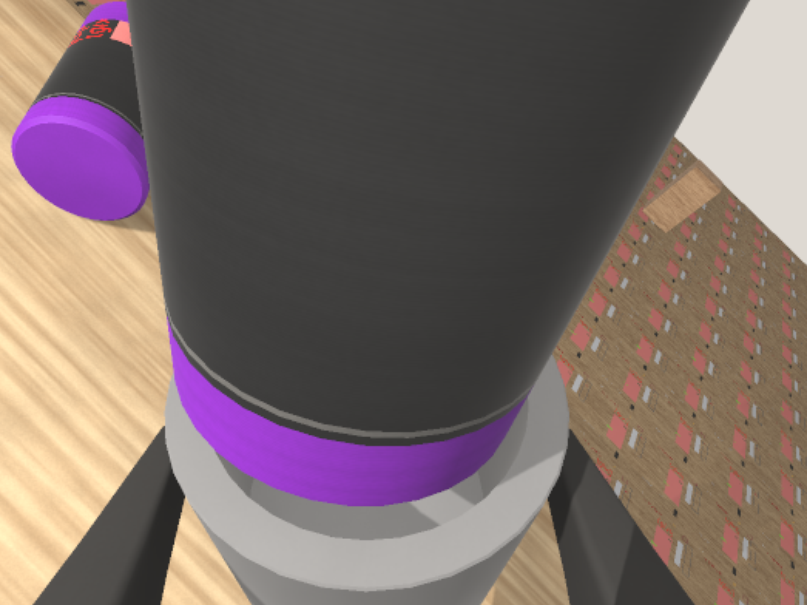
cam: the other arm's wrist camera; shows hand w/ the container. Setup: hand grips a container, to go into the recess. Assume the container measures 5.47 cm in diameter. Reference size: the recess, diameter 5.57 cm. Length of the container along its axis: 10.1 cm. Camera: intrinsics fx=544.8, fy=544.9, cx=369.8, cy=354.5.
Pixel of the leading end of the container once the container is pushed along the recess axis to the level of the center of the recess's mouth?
(350, 385)
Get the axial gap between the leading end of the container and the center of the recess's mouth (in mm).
6.1 mm
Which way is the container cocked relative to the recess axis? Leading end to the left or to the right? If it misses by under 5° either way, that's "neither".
left
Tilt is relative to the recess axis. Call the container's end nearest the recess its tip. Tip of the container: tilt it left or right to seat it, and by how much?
Right by 9.1°
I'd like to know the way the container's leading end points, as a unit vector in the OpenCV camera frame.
[-0.16, 0.70, 0.69]
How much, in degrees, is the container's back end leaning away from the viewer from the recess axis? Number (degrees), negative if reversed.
+6.7
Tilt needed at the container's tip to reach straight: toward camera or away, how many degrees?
Away, 6.7°
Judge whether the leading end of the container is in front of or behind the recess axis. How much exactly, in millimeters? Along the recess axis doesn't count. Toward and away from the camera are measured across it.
in front, 0.5 mm
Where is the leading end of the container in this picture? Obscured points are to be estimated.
(349, 363)
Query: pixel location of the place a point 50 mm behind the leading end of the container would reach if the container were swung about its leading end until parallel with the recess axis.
(337, 38)
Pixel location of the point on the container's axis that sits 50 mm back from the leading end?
(416, 24)
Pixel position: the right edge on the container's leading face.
(495, 377)
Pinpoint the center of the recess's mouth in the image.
(367, 382)
